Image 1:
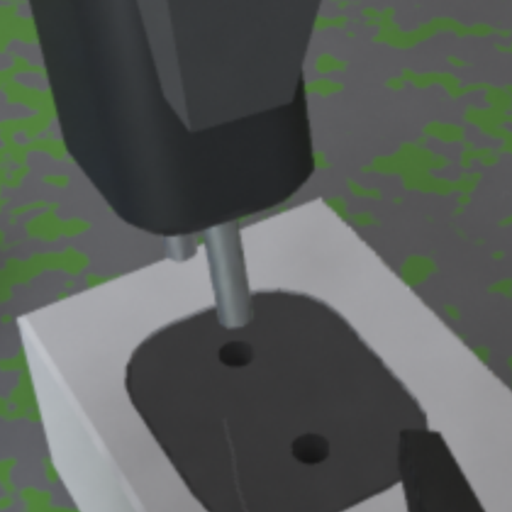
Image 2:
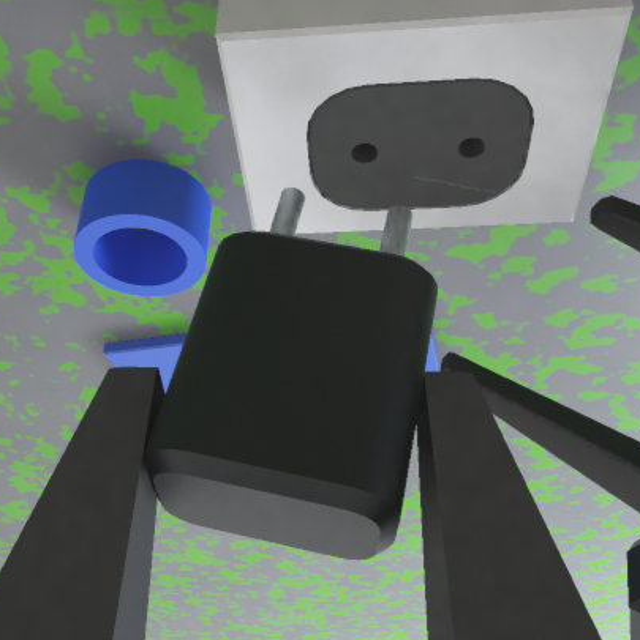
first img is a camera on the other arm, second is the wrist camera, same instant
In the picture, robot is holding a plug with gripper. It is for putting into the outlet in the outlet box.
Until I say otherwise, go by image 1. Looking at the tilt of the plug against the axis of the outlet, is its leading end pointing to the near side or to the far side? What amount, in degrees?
near side, 11 degrees
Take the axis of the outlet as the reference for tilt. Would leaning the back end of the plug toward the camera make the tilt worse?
No
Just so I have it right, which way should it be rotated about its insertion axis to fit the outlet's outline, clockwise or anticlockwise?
Anticlockwise
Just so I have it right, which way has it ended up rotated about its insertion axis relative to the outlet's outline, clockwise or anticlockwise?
Clockwise
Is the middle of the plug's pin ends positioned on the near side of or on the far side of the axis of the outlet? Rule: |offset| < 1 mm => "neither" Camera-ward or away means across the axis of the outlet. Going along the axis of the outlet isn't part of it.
far side
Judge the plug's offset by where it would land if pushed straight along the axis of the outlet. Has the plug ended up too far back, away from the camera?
Yes
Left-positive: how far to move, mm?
-7 mm
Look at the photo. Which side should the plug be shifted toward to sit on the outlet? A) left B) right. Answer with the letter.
B
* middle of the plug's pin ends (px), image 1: (208, 286)
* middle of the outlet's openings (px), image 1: (272, 399)
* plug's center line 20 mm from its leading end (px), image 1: (181, 145)
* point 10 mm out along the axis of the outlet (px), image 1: (269, 344)
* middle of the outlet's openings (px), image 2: (417, 150)
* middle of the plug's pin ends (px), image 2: (346, 202)
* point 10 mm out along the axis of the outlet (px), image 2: (421, 191)
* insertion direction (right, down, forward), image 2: [0.03, -0.82, 0.57]
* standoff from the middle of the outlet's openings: 10 mm
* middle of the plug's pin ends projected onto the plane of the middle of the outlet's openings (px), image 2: (345, 160)
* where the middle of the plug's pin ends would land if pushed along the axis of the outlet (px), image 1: (213, 342)
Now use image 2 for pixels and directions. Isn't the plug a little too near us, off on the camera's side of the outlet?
No
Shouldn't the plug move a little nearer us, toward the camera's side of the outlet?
Yes
